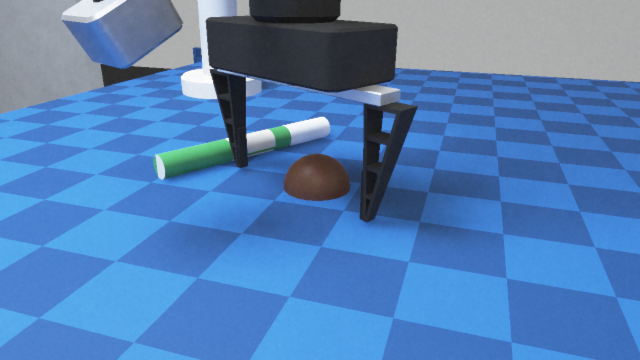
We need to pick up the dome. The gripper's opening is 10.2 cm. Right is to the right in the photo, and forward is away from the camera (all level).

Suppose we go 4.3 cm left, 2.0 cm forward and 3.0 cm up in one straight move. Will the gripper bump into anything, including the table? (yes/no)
yes
